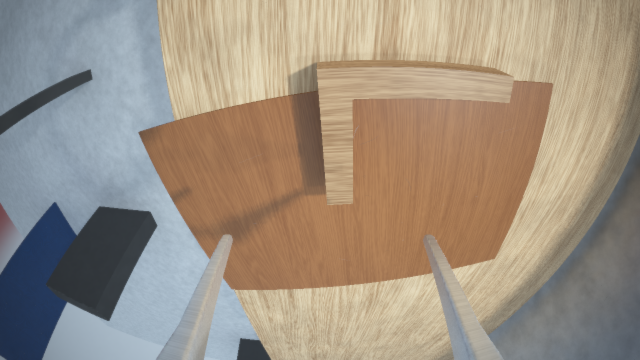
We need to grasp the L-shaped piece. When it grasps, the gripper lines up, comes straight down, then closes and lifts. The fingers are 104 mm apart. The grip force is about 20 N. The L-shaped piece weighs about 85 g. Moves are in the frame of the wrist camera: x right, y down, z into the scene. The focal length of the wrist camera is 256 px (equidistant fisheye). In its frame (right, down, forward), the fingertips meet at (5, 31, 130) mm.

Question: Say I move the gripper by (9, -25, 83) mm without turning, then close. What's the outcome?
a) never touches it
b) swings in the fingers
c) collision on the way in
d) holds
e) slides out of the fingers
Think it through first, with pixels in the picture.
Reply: Open fingertips: (274, 187) and (396, 188)
Their height above the table: 19 mm
Way in: clear.
The fingers overlap it by 10 mm from their tips.
Width at the pads: 21 mm
Once gripped, the pads press on it head-on.
Weight: about 85 g
Center of mass: (389, 105), 79 mm horizontally from the middle of where it's gripped
The pads can hold that.
Answer: d

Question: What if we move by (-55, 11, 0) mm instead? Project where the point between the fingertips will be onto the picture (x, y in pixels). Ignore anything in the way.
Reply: (227, 257)

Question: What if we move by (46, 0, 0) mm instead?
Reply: (413, 237)

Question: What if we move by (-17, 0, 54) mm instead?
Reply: (302, 223)

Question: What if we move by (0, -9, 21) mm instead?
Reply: (327, 217)

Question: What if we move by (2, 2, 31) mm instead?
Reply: (330, 232)

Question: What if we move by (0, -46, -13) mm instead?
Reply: (330, 148)
